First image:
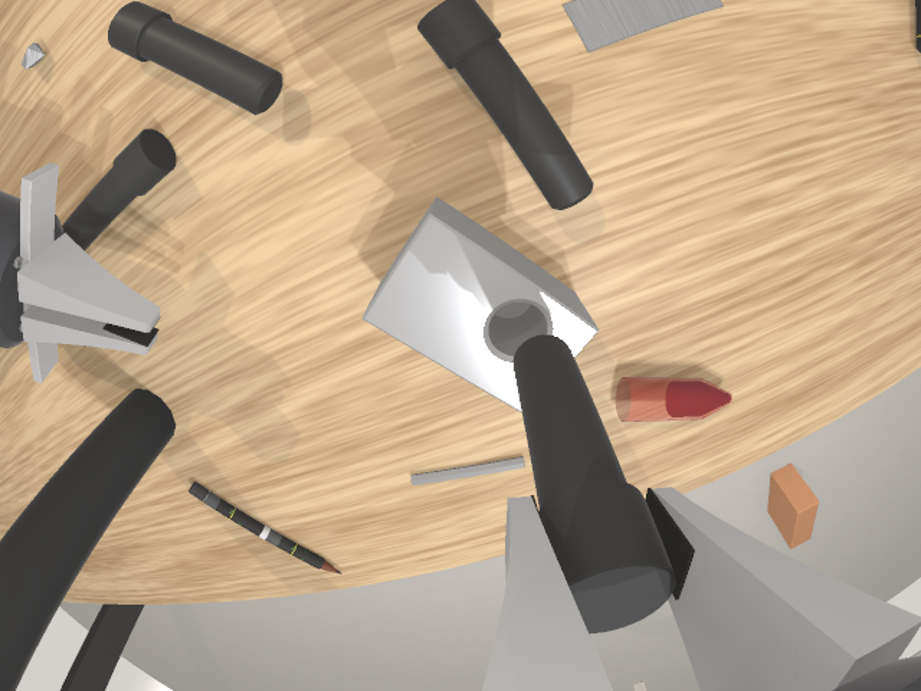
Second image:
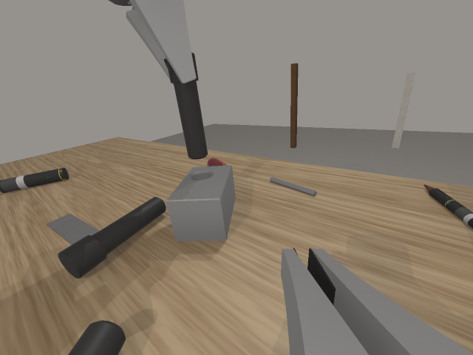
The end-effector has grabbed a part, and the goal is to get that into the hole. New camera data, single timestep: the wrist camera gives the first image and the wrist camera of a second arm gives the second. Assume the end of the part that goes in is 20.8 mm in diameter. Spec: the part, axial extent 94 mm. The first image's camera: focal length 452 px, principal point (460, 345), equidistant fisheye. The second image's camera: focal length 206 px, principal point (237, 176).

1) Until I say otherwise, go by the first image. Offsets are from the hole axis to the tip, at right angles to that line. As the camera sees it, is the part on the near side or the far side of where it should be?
the far side
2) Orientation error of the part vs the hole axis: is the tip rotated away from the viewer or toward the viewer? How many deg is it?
0.0°
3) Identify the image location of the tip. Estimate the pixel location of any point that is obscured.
(542, 359)
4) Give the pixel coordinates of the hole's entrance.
(518, 332)
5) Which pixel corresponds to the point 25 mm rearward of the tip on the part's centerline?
(554, 399)
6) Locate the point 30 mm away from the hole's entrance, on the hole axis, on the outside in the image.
(528, 371)
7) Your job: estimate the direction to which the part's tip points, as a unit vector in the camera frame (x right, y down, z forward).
[0.01, -0.45, 0.89]
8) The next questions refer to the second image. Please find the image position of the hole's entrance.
(201, 175)
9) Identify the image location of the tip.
(198, 156)
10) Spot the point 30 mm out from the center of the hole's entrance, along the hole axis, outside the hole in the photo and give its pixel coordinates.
(196, 147)
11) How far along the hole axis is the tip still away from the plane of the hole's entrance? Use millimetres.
18 mm
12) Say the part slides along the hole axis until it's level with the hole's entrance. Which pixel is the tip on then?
(201, 172)
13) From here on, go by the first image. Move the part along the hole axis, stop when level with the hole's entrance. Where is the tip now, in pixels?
(534, 336)
